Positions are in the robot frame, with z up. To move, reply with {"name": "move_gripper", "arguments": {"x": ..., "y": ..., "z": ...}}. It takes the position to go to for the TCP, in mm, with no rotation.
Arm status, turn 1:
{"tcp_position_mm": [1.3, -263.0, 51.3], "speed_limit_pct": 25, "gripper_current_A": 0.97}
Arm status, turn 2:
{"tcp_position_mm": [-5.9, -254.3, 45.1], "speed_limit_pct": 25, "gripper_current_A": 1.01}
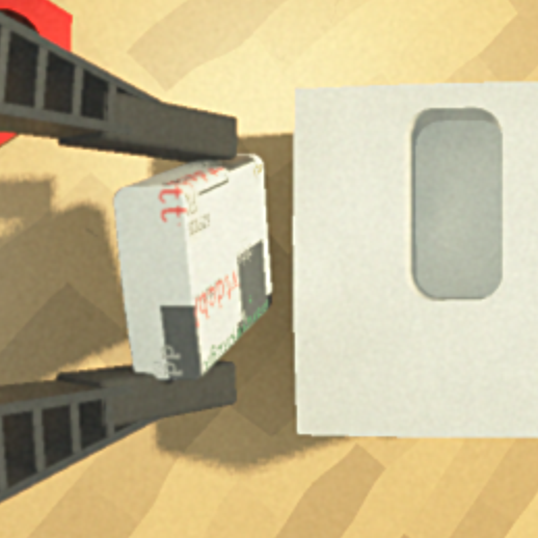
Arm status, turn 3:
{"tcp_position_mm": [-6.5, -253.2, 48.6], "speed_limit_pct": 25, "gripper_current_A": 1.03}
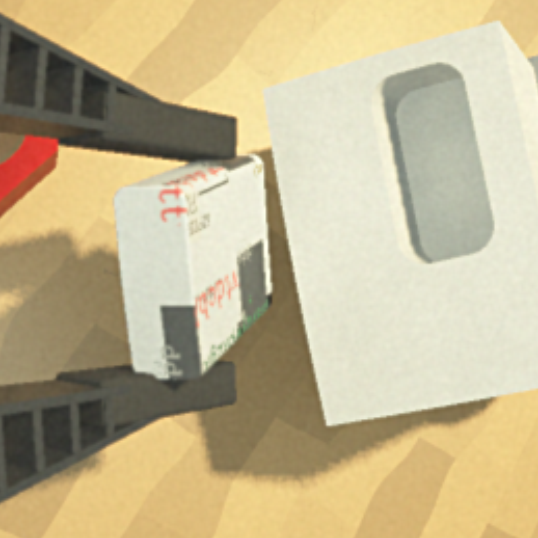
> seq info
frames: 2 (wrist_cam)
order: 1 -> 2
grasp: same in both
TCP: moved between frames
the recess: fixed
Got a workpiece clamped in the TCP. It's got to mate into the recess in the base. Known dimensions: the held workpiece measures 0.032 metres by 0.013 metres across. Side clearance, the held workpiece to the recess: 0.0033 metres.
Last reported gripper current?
1.03 A
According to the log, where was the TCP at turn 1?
[1.3, -263.0, 51.3]
